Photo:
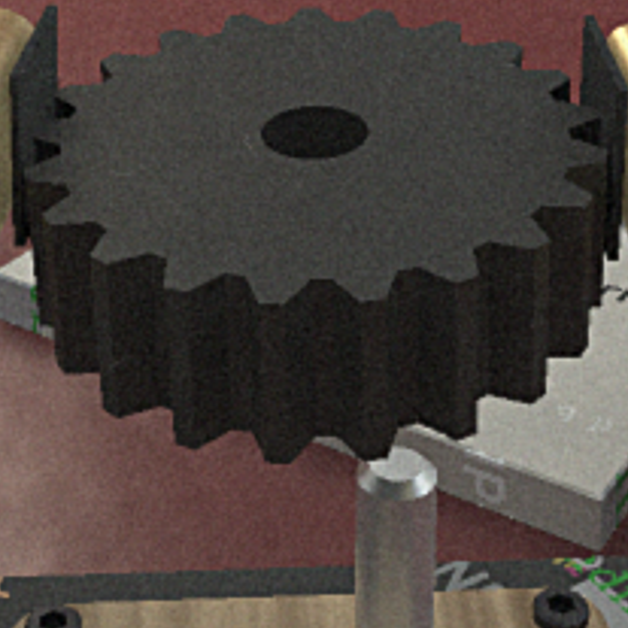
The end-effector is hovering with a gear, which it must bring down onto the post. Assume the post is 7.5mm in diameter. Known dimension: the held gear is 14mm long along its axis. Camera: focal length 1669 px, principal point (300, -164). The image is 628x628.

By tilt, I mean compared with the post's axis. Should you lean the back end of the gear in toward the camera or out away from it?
away
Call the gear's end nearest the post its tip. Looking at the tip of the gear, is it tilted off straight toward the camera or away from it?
Away
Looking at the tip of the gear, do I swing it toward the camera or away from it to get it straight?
Toward
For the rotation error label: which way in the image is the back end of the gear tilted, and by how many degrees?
Left, 2°
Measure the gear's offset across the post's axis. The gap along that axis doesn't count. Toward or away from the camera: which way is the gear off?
Toward the camera
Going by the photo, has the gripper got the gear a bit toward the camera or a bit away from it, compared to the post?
A bit toward the camera, 1.7 mm.
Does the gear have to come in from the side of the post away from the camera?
No
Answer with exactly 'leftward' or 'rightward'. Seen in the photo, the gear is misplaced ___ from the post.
leftward
